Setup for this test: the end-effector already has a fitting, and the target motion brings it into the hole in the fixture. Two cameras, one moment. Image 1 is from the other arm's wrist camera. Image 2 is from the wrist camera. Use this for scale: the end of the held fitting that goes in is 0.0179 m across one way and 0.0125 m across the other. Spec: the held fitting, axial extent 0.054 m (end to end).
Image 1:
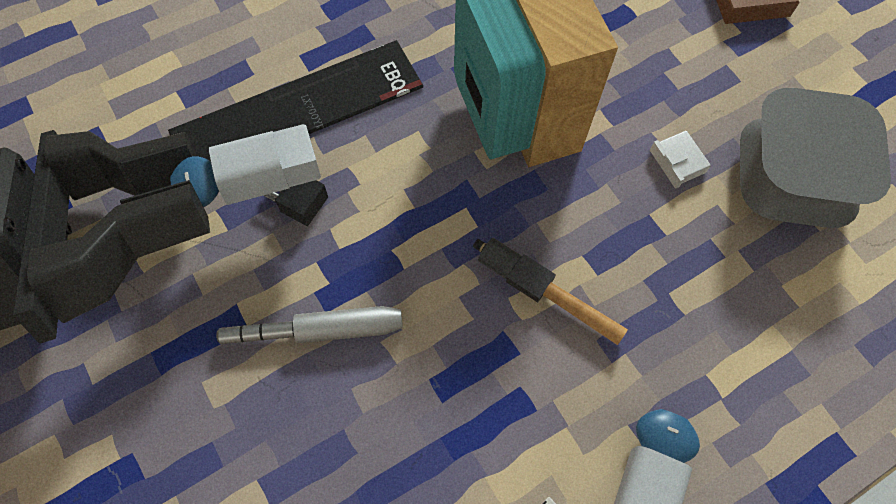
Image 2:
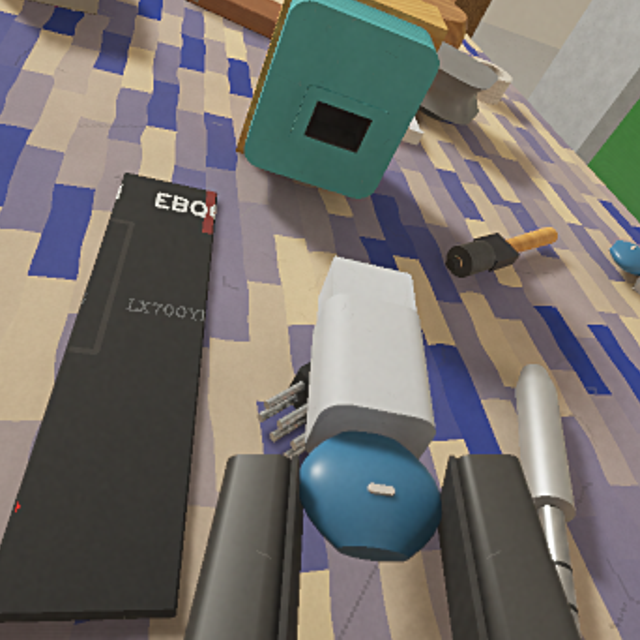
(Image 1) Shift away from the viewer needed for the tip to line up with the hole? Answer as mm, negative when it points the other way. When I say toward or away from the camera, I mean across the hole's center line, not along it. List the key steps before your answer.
Image 1: tip at [313, 151], hole at [473, 90]
Image 2: tip at [364, 284], hole at [337, 127]
Let g be the gap along the axis, d the offset away from image 1's camera, and s the offset downward in image 1
s ≈ 5.8 mm
In image 1 it looks 65.9 mm out along the axis: 0.97 g + 0.23 d = 65.9
In image 2 it looks 6.5 mm across the axis (right is positive): -0.81 d + 0.59 s = 6.5
Solving: g = 68.8 mm, d = -3.8 mm
Answer: +3.8
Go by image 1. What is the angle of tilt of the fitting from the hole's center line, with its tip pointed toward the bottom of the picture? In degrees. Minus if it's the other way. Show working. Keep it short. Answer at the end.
Tip at [313, 151]
30 mm back along its center line: [236, 171]
If it were straight, that would be at [237, 173]
The difference has a component of 1.8 px toward the top of the picture
At about 2.66 px/mm, that's 1.8 / 2.66 = 0.7 mm
Its rear end leans asin(0.7 / 30) = 1° that way, so its tip points toward the bottom of the picture
Answer: +1
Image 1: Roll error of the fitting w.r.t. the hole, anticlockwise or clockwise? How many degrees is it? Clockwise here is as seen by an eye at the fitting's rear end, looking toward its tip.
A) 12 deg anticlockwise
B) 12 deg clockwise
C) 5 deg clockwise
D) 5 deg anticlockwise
D
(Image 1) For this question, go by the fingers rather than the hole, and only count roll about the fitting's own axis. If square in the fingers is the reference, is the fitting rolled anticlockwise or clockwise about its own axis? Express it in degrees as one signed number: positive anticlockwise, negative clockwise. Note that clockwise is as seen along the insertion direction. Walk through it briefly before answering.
Across its tip, its midline runs from [308, 134] to [318, 168]
Square in the fingers, that would run from [310, 138] to [317, 164]
So it's rolled about 17° clockwise
Answer: -17
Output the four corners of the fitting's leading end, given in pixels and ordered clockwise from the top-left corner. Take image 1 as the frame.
[305, 125], [311, 143], [321, 177], [315, 159]
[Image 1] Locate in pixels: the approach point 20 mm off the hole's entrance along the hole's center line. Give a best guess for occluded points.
[426, 103]
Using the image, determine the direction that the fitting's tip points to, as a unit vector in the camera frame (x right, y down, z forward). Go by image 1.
[0.95, -0.28, 0.14]
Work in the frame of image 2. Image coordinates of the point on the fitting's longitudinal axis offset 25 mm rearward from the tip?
[367, 378]
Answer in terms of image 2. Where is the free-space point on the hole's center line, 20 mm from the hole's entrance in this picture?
[337, 160]
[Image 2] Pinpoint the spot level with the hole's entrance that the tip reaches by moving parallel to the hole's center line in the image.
[357, 134]
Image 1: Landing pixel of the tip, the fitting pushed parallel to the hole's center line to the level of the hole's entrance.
[479, 103]
